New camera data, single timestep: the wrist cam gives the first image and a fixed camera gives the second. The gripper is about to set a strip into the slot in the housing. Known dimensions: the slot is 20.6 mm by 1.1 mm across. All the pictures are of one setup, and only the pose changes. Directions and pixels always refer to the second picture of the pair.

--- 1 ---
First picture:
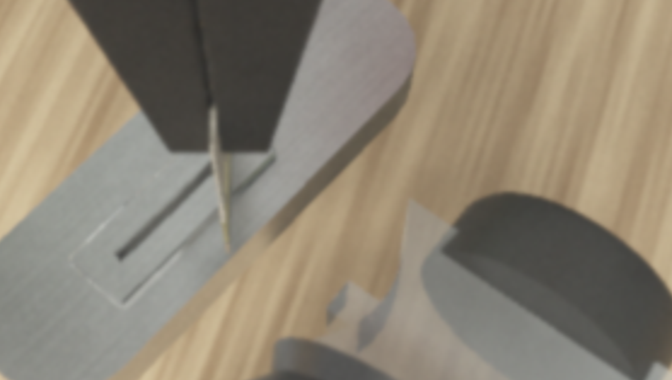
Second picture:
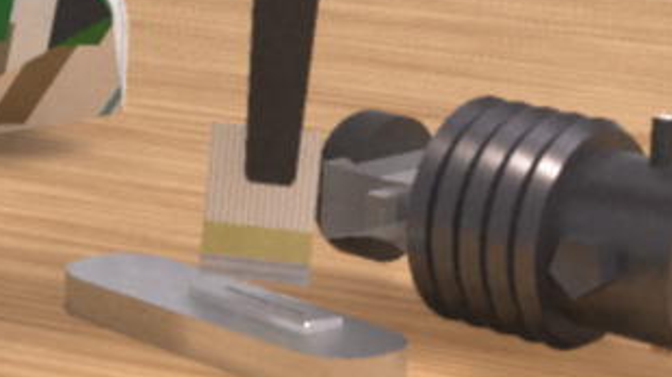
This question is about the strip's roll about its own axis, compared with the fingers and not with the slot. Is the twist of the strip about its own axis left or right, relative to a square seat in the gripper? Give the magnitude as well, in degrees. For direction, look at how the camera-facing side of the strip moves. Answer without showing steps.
0°

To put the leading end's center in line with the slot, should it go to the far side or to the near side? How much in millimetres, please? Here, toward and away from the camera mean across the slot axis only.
7.4 mm to the near side

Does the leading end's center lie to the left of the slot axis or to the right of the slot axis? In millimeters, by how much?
2.2 mm left

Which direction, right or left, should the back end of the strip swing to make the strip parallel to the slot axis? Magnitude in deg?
3° left

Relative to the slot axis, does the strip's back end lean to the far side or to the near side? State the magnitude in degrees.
1° to the far side

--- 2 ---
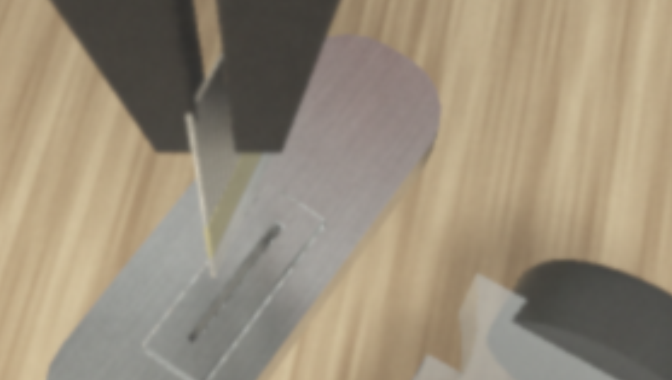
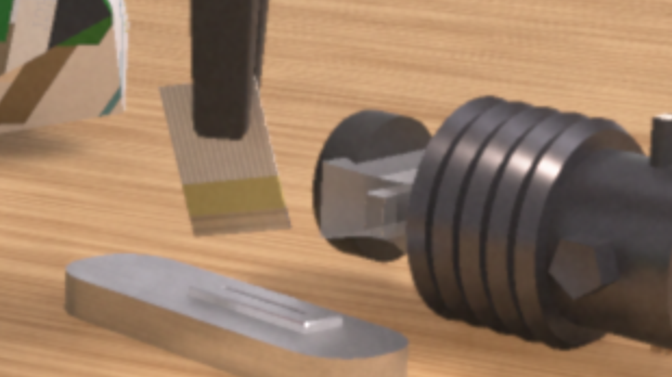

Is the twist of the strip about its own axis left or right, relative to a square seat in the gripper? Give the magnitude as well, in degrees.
19° left

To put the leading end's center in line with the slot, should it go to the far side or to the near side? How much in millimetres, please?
2.0 mm to the near side

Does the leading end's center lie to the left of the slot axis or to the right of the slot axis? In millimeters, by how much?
4.5 mm left

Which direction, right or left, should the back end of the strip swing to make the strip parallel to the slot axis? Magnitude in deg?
16° right

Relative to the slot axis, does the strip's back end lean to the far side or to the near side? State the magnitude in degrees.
1° to the far side

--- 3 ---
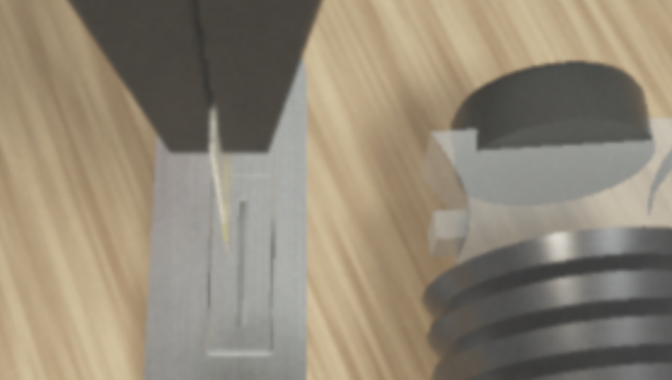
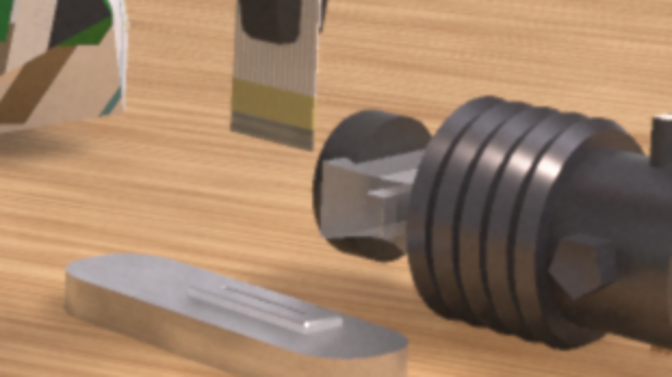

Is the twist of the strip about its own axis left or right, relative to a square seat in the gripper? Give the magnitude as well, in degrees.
0°

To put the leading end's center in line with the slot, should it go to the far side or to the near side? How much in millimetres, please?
0.0 mm

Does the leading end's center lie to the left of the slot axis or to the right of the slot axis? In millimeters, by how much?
0.0 mm

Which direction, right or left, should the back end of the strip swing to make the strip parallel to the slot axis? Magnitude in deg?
0°

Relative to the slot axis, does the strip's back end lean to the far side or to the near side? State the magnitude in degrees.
0°

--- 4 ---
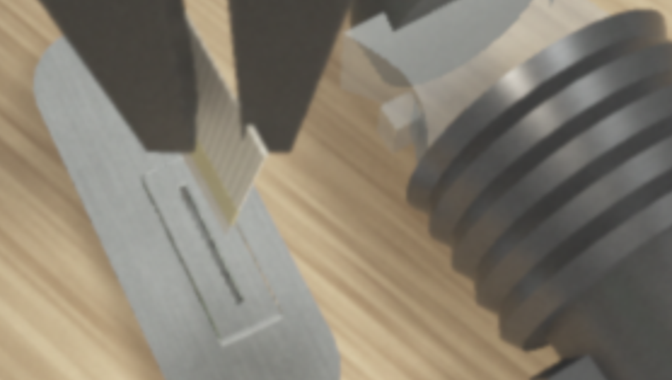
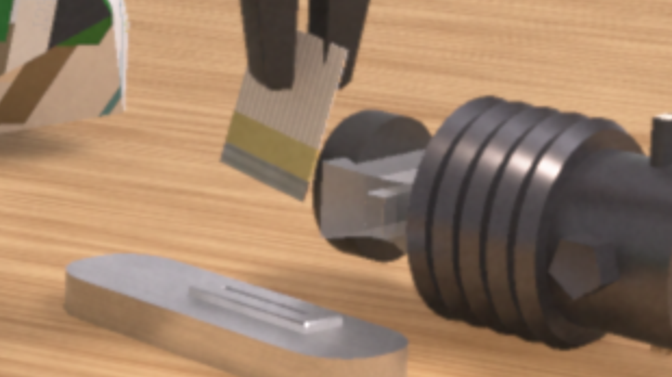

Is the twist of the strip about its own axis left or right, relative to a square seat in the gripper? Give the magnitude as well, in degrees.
30° right

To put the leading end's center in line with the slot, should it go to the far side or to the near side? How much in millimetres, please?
1.3 mm to the near side

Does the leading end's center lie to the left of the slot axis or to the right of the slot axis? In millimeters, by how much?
1.5 mm left

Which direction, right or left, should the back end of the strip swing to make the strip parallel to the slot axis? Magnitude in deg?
13° left

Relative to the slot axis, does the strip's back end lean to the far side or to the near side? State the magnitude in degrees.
1° to the near side

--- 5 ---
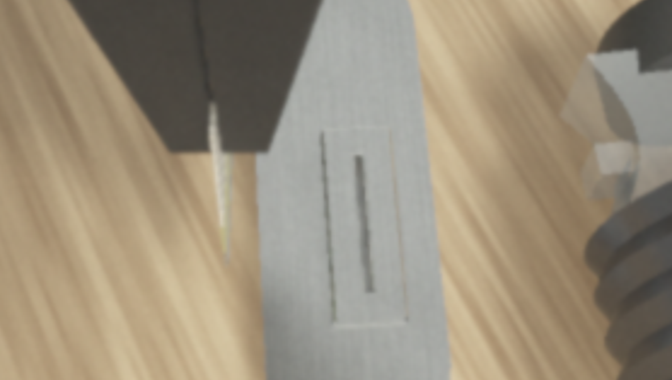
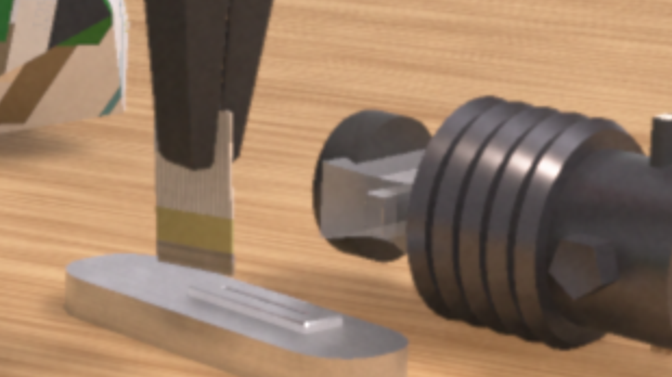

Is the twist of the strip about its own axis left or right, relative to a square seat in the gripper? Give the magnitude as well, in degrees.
0°

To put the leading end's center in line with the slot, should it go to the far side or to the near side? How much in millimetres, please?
12.9 mm to the far side

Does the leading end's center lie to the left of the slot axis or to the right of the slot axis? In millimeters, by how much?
12.4 mm left

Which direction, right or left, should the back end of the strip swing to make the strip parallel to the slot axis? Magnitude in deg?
4° right

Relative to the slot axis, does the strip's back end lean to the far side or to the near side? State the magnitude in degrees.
4° to the far side
